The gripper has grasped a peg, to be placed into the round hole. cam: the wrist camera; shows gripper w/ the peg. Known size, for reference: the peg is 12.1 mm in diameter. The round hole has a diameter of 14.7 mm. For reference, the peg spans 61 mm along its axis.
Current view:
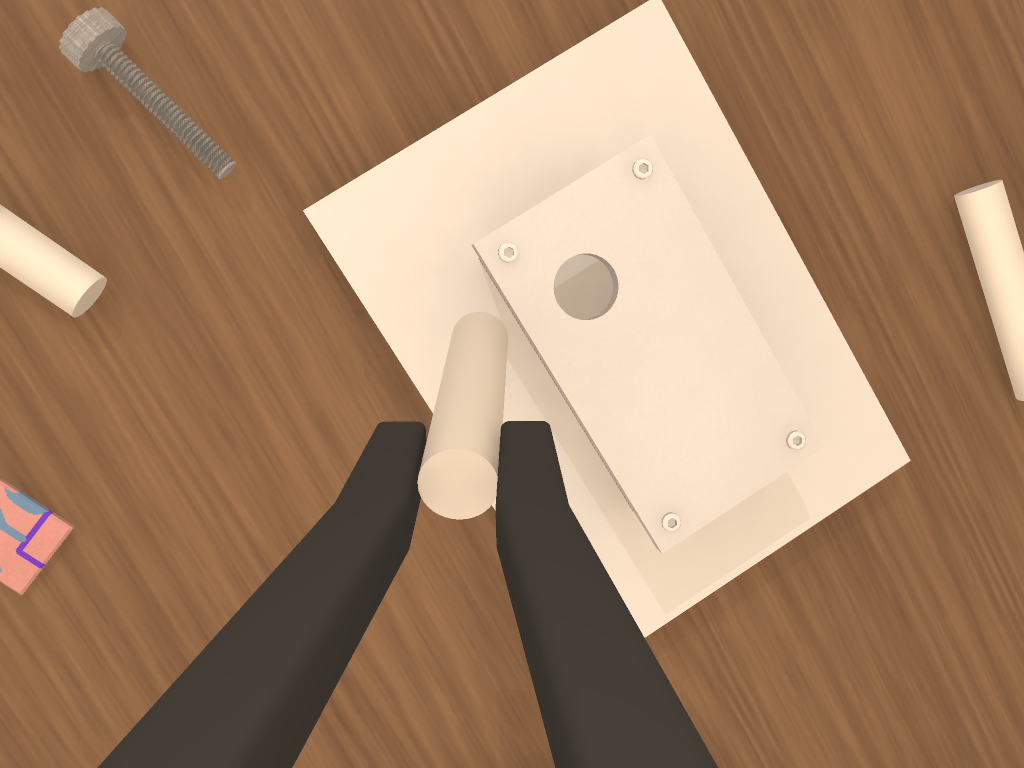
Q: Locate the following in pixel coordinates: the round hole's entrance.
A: (586, 286)
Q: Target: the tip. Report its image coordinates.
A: (480, 338)
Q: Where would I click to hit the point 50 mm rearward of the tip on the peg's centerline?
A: (463, 448)
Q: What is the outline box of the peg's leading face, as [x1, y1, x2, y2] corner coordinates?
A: [452, 311, 507, 364]
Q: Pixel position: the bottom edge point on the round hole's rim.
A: (585, 320)
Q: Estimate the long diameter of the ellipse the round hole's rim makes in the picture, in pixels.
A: 67 px
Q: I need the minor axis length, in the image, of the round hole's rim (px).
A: 64 px
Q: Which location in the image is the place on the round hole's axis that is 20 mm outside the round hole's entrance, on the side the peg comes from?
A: (608, 285)
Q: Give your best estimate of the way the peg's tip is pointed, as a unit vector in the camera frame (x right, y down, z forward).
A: [0.02, -0.40, 0.92]
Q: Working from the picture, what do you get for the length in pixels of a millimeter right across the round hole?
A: 4.4
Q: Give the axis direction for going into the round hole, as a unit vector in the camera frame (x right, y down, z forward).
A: [-0.14, -0.10, 0.99]
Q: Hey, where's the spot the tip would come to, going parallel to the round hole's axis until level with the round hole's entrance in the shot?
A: (477, 337)
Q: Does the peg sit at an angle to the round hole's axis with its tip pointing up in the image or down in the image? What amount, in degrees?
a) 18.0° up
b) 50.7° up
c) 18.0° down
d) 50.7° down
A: a
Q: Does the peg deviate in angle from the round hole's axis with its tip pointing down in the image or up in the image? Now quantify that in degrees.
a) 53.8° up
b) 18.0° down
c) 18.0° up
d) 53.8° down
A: c
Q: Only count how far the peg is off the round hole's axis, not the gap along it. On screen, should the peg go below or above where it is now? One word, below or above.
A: above
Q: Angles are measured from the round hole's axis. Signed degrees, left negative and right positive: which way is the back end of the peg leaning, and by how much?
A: -8.7°
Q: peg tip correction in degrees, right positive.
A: -8.7
